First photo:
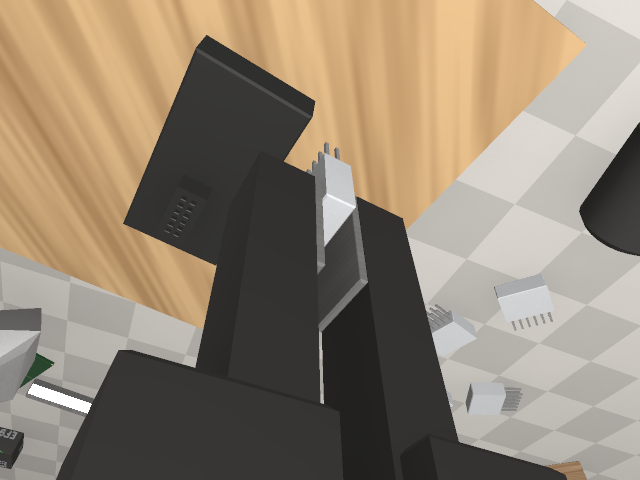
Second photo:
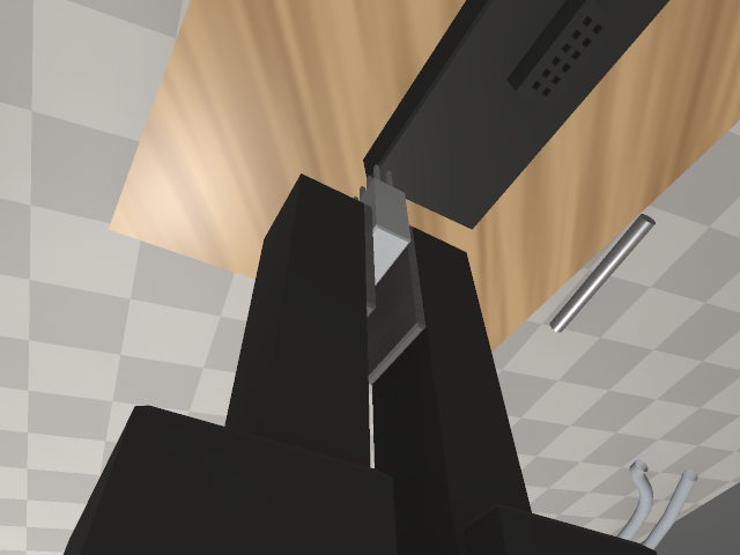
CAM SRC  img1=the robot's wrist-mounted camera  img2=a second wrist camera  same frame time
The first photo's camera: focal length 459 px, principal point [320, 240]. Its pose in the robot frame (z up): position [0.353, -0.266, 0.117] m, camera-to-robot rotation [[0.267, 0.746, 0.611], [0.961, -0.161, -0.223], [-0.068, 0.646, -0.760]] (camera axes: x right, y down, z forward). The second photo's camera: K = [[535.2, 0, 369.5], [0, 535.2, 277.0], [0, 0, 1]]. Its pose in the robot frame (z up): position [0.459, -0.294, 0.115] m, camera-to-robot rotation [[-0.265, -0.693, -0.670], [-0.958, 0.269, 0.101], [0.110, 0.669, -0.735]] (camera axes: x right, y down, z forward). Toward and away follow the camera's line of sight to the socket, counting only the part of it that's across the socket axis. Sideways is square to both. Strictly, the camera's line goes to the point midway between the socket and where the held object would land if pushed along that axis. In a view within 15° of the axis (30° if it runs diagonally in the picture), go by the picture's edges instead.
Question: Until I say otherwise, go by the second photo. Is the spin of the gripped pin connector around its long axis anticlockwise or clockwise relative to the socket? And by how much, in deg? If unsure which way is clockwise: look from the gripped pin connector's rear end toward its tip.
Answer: anticlockwise, 1°

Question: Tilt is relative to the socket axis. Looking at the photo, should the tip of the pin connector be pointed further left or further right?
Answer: It should be pointed further left.

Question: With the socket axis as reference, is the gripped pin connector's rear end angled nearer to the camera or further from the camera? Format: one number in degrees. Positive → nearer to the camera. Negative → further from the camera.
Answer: 3

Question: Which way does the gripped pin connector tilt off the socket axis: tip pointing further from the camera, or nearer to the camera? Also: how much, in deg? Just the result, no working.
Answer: further, 3°
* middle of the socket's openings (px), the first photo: [180, 217]
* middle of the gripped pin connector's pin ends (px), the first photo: [316, 169]
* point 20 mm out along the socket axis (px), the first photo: [154, 269]
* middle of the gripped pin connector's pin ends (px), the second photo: [364, 196]
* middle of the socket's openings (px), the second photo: [566, 58]
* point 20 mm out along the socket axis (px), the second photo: [617, 107]
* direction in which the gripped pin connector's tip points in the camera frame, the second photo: [-0.02, -0.66, 0.75]
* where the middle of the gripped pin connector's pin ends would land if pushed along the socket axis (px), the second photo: [360, 173]
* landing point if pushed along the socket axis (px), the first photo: [318, 150]
